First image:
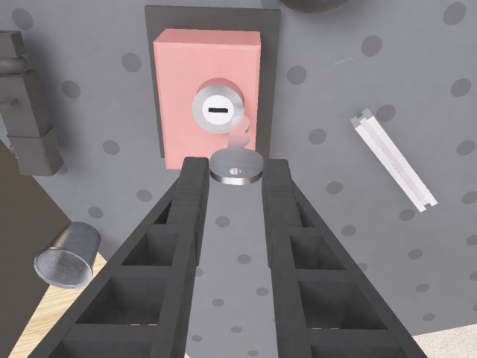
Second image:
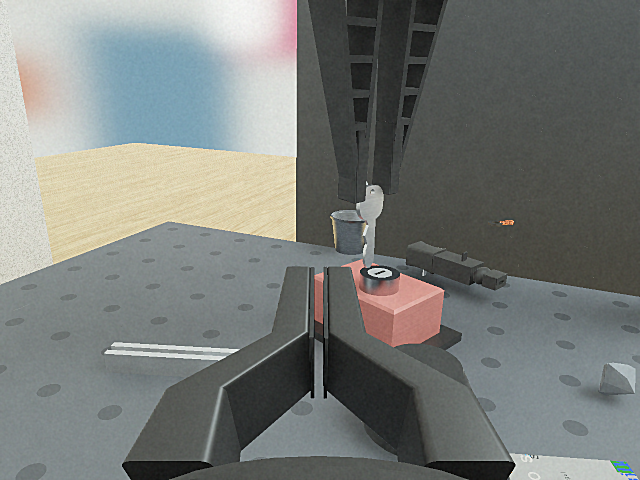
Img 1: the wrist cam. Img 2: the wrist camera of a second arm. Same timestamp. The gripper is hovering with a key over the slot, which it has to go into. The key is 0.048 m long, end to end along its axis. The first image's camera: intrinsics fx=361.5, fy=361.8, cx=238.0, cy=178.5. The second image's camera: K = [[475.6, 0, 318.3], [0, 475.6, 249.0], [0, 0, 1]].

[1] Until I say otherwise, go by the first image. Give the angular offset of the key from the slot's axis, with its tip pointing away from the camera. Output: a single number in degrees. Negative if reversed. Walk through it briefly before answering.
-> Tip at (242, 117)
30 mm back along its center line: (237, 152)
If it were straight, that would be at (240, 149)
The difference has a component of 3.6 px further from the camera
At about 2.26 px/mm, that's 3.6 / 2.26 = 1.6 mm
Its tail end leans asin(1.6 / 30) = 3° that way, so its tip points nearer to the camera
Final answer: -3
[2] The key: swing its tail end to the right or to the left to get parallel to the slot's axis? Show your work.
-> Tip at (242, 117)
30 mm back along its center line: (237, 152)
If it were straight, that would be at (240, 149)
The difference has a component of 2.3 px to the left
At about 2.59 px/mm, that's 2.3 / 2.59 = 0.9 mm
Its tail end leans asin(0.9 / 30) = 2° that way, so its tip points to the right
Final answer: Right
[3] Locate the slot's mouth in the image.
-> (218, 110)
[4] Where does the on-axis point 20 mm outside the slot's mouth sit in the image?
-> (214, 129)
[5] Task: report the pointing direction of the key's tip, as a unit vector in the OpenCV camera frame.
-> [0.07, -0.60, 0.80]
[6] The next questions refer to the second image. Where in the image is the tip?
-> (367, 267)
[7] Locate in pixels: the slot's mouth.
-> (379, 272)
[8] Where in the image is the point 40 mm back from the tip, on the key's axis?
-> (370, 199)
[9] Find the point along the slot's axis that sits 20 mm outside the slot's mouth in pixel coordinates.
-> (382, 241)
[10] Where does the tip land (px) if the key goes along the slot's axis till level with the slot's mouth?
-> (366, 277)
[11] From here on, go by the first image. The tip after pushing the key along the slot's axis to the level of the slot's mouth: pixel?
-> (242, 111)
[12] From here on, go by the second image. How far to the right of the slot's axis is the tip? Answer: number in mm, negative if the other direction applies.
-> -7.7
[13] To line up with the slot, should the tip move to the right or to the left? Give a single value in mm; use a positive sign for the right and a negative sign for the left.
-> 7.7
